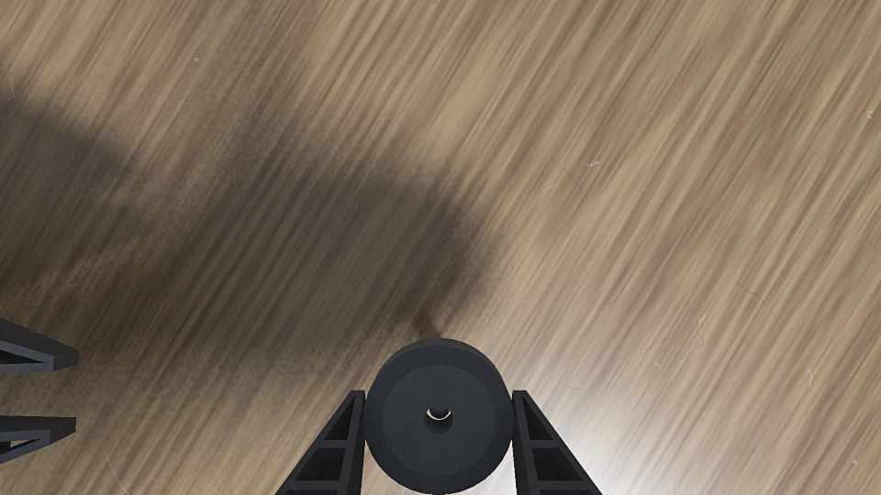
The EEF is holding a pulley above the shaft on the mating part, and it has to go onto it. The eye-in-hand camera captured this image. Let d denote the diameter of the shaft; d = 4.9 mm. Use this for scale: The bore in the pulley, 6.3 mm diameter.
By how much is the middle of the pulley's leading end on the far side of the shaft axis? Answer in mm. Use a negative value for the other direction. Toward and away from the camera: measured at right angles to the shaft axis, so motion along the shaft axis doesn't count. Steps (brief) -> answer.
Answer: Leading end at (438, 406), shaft at (439, 408)
Gap along the axis ≈ 0.3 mm
Pushed straight on, it lands at (438, 406)
Its miss has a component of 2.7 px toward the camera
Scale that way ≈ 4.21 px/mm
Offset = 2.7 / 4.21 = 0.6 mm
Answer: -0.6

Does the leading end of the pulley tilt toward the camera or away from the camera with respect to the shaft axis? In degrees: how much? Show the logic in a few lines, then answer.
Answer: If it were straight, the pulley would be seen about 17° from end-on
It's seen about 17° from end-on
Its back end leans 17 - 17 = 0°
Answer: 0°

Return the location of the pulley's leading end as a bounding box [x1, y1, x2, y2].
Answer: [369, 337, 508, 475]

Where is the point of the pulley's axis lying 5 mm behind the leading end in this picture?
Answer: (438, 413)

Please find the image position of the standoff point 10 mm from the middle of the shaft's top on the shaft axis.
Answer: (439, 422)
